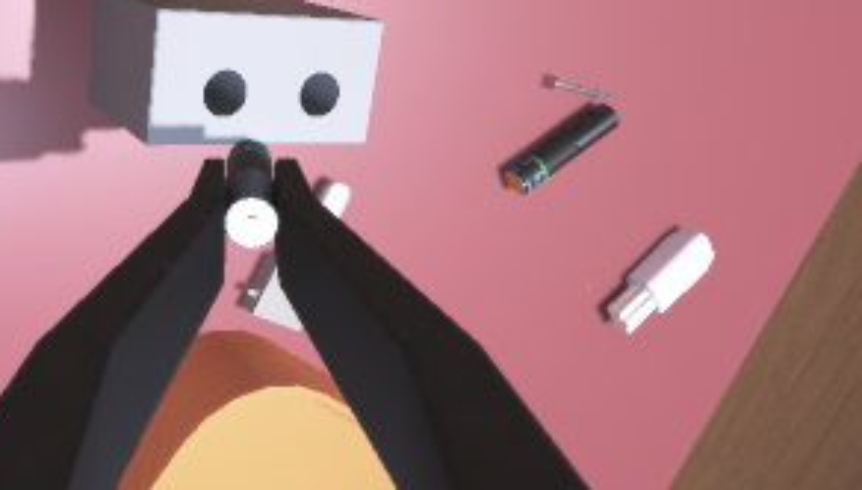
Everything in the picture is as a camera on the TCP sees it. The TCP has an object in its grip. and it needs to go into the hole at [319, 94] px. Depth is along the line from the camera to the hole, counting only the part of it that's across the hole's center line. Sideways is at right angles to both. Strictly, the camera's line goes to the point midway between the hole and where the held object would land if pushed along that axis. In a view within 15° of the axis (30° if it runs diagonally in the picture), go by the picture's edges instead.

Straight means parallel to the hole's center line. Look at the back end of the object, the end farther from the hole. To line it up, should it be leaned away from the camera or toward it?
Away
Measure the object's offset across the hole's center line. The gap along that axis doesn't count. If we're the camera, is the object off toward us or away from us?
toward us
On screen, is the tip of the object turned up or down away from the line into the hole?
up
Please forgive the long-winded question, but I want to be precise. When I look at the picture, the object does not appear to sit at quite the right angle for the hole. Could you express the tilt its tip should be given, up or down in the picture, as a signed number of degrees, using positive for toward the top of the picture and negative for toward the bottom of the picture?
-11.2°
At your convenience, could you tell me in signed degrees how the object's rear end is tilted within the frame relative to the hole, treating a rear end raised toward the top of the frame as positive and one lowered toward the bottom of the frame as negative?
-11.2°
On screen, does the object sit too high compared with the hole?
No
